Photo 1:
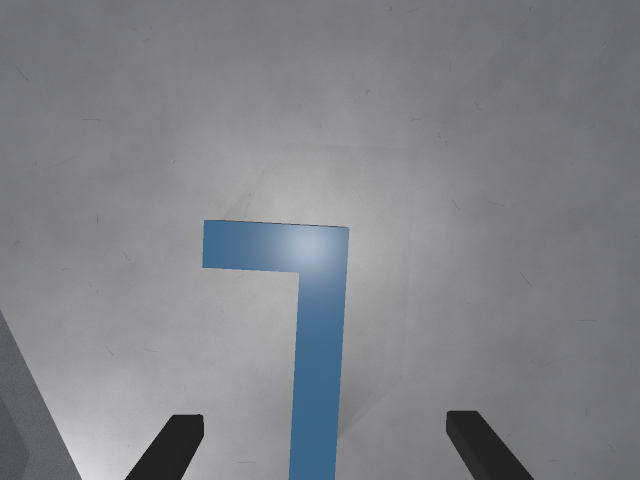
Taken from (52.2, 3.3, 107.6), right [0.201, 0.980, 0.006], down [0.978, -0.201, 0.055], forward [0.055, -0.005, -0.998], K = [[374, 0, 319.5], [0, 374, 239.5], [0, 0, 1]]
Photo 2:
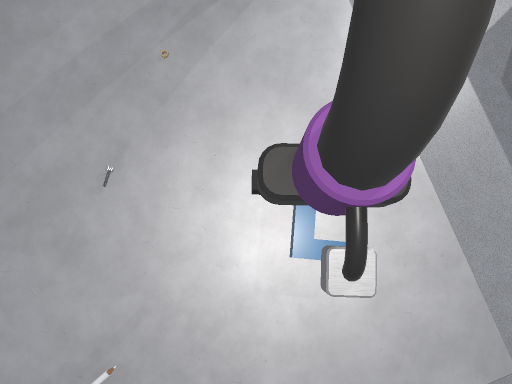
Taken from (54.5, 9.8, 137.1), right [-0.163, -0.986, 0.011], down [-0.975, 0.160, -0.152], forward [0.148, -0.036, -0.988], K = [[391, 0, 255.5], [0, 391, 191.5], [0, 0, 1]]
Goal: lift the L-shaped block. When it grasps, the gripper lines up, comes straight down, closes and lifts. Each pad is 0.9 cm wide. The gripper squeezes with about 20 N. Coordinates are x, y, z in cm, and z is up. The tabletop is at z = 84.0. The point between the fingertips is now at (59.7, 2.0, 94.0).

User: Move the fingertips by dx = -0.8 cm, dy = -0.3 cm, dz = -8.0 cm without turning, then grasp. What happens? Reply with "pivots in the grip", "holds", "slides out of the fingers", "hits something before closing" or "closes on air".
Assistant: holds

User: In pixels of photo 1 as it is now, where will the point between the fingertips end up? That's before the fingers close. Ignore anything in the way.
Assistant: (314, 337)
